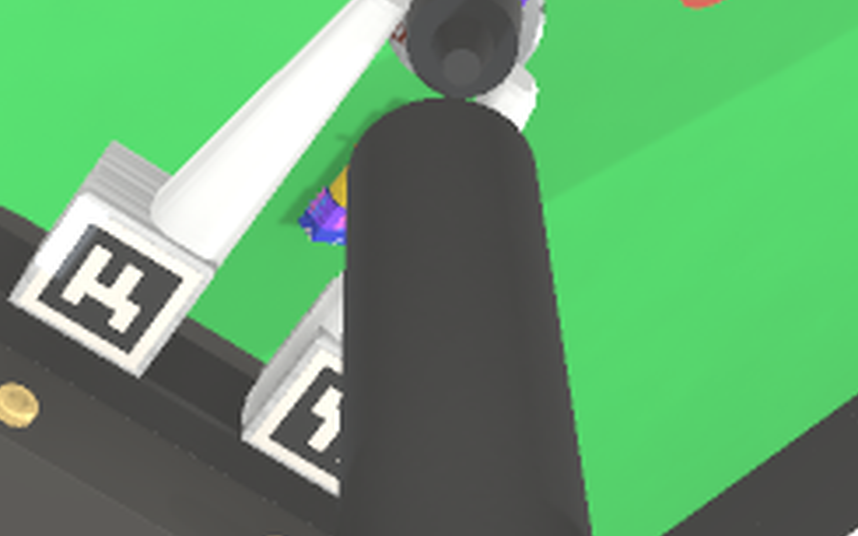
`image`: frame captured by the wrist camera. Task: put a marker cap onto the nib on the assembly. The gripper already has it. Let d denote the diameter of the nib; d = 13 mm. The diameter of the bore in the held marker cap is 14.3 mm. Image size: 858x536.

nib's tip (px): [461, 67]
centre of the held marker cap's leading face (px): [442, 177]
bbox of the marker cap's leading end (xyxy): [347, 95, 536, 254]
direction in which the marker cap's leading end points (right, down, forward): [-0.08, -0.43, 0.90]
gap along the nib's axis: 26 mm
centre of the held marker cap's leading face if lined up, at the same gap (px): [457, 168]
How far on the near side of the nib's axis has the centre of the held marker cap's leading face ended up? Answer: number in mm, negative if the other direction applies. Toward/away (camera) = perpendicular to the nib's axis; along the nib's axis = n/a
-1
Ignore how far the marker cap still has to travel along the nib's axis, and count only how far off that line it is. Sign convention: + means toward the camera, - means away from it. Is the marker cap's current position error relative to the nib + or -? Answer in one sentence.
The error is -.
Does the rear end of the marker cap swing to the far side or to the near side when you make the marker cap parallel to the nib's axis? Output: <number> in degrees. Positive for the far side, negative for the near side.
-10
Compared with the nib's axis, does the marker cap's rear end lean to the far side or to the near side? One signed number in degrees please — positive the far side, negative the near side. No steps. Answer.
10
